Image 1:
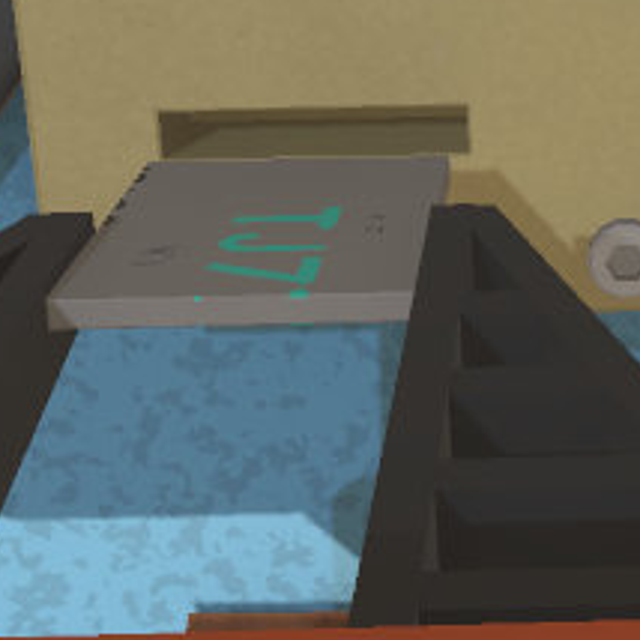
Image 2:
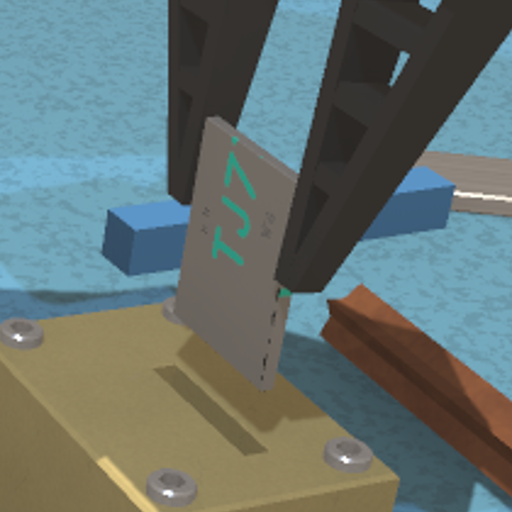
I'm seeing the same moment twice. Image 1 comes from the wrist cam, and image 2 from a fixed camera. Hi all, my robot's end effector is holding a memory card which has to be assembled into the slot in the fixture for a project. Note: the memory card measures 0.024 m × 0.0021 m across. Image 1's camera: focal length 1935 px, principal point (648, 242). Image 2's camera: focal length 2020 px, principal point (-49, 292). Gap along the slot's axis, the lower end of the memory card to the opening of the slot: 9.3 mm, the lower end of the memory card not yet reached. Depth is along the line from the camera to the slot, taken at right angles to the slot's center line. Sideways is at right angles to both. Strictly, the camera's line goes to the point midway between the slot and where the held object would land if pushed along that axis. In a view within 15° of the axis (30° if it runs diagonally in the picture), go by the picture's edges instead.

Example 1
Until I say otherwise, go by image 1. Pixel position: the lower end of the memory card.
(300, 170)
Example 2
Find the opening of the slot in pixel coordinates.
(314, 133)
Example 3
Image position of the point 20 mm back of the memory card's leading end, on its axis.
(261, 251)
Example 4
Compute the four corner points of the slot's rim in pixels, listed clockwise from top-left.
(157, 113), (467, 106), (469, 154), (161, 161)
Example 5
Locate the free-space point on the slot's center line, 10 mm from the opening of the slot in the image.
(297, 167)
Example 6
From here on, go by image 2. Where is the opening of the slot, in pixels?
(209, 407)
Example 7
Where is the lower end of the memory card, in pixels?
(221, 351)
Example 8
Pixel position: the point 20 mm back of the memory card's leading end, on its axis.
(244, 227)
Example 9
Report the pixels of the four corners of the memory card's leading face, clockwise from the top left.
(172, 314), (184, 312), (273, 390), (260, 392)
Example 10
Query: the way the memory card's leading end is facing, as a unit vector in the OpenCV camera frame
[-0.10, 0.89, 0.45]
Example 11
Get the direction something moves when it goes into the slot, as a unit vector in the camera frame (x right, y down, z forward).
[-0.10, 0.89, 0.45]
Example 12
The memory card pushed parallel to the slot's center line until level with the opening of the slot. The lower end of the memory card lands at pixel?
(211, 406)
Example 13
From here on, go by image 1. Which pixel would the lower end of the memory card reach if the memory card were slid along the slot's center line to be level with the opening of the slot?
(315, 139)
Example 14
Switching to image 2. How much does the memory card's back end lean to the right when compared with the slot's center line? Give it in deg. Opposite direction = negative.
0
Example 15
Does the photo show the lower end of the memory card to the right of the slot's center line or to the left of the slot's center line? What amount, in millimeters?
0.3 mm right
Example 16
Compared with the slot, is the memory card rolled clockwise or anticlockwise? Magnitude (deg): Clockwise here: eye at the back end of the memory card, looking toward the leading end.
0 degrees
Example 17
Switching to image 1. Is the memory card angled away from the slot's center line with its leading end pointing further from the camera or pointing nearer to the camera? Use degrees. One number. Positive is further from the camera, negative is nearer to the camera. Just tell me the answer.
0
